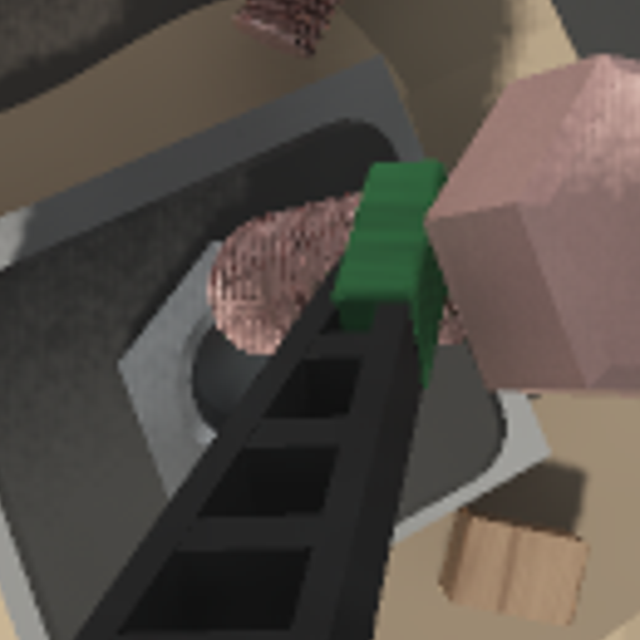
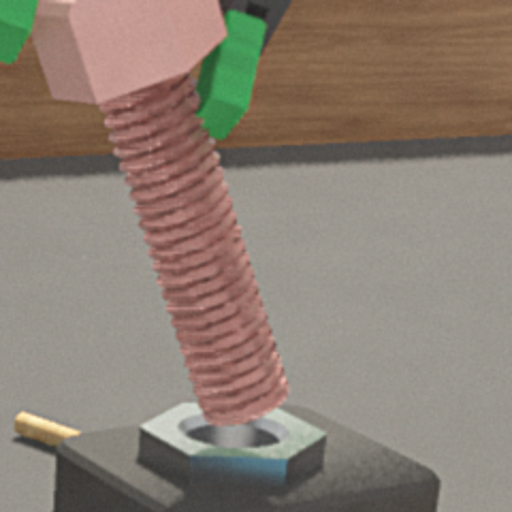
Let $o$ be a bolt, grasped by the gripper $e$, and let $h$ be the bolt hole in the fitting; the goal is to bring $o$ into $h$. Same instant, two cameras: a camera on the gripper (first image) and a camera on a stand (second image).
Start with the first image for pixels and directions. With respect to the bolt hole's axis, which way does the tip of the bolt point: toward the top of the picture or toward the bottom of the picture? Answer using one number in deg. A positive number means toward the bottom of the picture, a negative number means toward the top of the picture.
+3

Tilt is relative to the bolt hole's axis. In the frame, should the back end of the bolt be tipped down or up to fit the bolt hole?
down

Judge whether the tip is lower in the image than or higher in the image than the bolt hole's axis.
higher

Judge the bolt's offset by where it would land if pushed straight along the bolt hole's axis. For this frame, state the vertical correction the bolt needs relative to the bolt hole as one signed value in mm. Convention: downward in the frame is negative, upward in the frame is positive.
-12.2 mm

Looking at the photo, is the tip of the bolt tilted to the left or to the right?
To the left.

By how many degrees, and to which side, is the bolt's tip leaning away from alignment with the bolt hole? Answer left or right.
22 degrees, left

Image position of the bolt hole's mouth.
(264, 371)

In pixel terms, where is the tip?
(271, 284)

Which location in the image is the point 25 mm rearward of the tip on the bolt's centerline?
(351, 272)

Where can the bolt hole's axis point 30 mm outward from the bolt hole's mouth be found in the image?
(271, 383)

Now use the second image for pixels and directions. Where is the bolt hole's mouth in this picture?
(233, 429)

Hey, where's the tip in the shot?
(246, 404)

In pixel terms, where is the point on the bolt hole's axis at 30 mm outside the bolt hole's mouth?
(245, 296)

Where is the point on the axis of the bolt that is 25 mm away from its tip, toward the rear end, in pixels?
(212, 299)

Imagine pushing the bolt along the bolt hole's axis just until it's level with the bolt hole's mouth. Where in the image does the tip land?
(241, 448)

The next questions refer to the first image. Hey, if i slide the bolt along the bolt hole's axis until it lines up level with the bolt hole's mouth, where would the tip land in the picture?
(269, 285)
